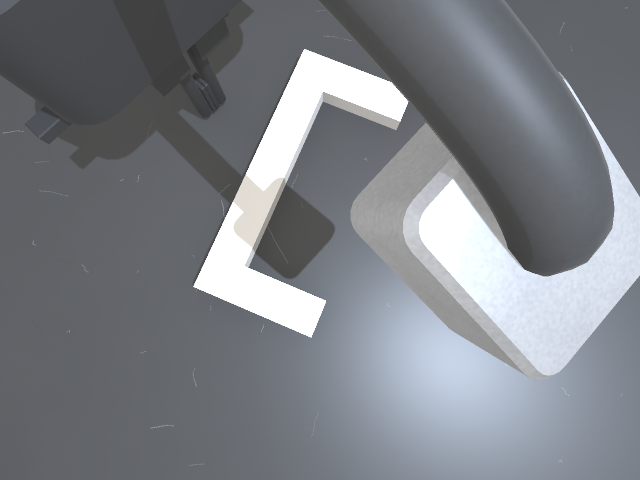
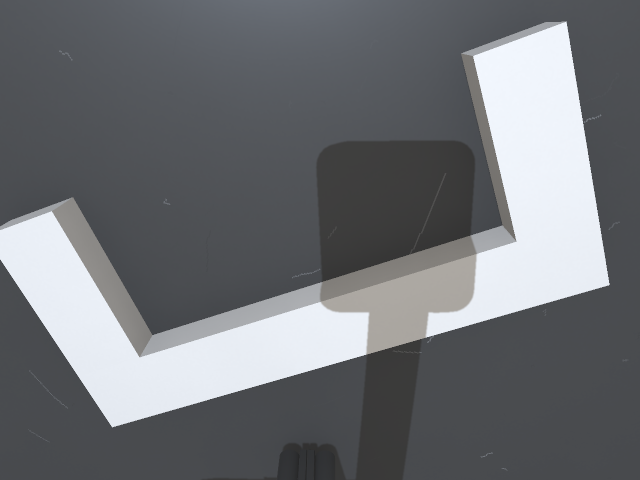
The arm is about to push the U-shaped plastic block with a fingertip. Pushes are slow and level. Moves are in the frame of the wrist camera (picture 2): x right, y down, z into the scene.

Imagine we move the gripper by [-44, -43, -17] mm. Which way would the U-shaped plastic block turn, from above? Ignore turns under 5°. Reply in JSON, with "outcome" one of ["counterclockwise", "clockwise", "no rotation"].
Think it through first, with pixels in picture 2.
The push goes from [307, 460] to [144, 329].
In picture 2, it goes mostly left.
The center of mass is at [313, 284].
The push's line passes below the center of mass.
Pushing left, below the center of mass, turns it clockwise.
Answer: {"outcome": "clockwise"}

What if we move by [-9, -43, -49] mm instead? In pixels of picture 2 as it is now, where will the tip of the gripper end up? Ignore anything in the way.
[257, 357]
